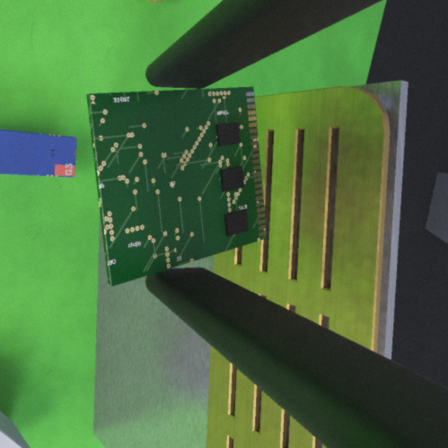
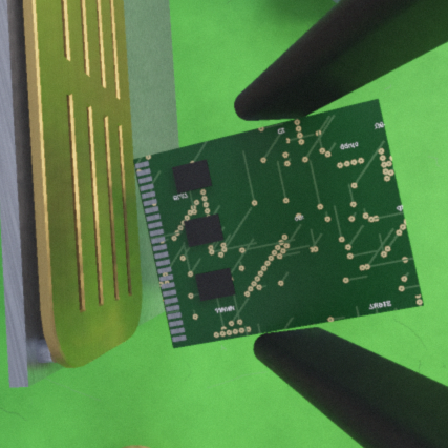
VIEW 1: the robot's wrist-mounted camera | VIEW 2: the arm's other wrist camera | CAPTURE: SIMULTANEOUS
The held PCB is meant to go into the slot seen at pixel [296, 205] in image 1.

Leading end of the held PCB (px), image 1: (258, 163)
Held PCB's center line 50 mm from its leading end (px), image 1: (137, 184)
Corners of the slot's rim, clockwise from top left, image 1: (297, 129), (303, 129), (295, 280), (289, 278)
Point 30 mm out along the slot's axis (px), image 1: (236, 208)
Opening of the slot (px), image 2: (94, 204)
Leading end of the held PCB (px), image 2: (153, 253)
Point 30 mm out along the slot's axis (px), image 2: (209, 194)
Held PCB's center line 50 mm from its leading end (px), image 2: (347, 212)
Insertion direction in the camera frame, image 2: [-0.97, 0.08, 0.21]
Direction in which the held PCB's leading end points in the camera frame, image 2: [-0.96, 0.21, 0.19]
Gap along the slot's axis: 13 mm
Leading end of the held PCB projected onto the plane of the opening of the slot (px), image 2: (106, 256)
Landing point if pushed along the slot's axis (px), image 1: (283, 164)
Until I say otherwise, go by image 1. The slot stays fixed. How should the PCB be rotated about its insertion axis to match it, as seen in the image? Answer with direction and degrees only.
clockwise 3 degrees
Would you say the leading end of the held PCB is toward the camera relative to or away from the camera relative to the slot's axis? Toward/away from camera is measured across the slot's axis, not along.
Away
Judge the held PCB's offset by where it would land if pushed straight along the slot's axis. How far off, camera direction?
5 mm too far from the camera.
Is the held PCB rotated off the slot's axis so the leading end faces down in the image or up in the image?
Up
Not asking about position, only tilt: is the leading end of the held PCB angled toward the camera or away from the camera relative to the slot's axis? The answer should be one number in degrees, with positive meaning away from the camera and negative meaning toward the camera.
-1
